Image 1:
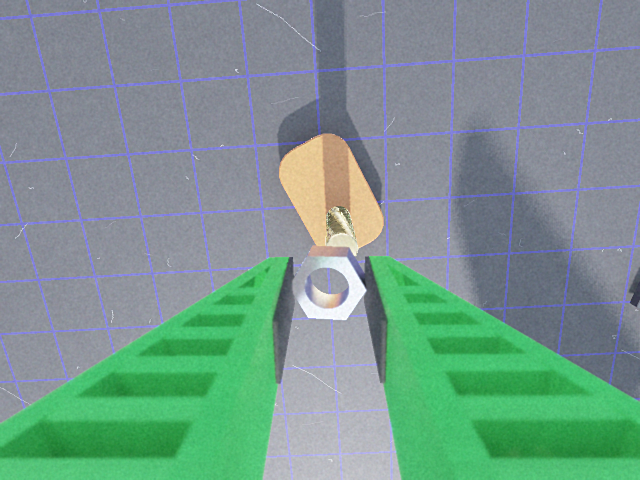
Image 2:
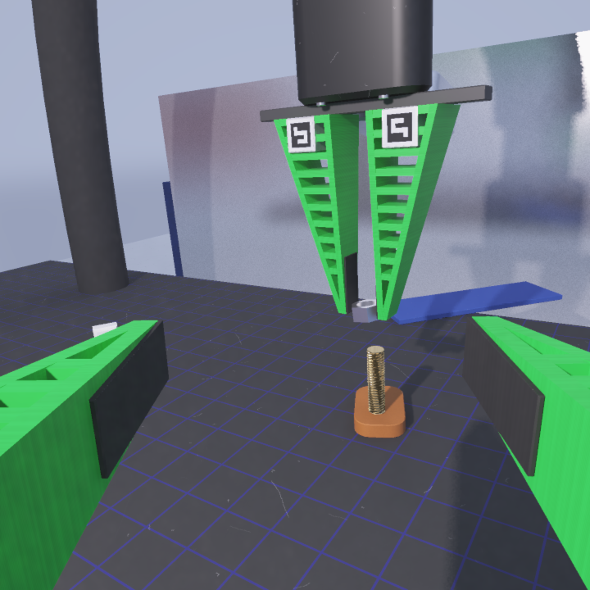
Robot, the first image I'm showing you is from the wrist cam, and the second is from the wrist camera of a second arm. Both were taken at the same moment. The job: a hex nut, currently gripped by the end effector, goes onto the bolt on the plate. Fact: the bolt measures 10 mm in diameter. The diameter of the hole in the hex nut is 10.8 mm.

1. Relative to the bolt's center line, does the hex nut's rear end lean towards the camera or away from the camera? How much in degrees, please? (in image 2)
Away, 3 degrees
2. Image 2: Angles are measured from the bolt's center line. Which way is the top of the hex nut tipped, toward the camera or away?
away
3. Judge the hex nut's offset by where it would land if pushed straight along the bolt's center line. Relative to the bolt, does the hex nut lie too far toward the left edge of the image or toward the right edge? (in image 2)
It lies too far toward the left edge.
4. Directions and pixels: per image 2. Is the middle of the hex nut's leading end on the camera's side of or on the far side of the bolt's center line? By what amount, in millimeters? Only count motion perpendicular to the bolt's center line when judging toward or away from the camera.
Far side, 1 mm
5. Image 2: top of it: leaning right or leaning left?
left
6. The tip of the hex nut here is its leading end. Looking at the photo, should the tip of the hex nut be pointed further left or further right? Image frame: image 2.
It should be pointed further left.
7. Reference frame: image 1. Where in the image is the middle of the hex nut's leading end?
(330, 275)
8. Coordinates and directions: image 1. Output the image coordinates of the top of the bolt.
(341, 249)
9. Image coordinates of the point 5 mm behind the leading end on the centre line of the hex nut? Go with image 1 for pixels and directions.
(328, 282)
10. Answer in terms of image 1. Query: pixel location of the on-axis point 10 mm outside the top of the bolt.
(343, 260)
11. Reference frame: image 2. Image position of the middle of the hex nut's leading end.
(368, 318)
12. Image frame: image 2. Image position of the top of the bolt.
(375, 349)
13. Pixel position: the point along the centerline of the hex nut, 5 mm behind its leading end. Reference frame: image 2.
(367, 309)
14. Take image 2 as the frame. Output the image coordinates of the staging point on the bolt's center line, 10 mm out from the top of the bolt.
(375, 332)
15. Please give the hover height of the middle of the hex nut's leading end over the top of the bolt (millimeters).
18 mm
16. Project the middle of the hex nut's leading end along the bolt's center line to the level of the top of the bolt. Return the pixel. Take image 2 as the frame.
(369, 348)
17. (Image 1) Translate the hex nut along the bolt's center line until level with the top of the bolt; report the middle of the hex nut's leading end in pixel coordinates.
(330, 252)
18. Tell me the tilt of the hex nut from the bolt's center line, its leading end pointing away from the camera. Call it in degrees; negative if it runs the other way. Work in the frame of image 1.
1
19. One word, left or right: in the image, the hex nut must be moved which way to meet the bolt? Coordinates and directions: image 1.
right
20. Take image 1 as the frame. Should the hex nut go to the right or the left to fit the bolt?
It should go to the right.
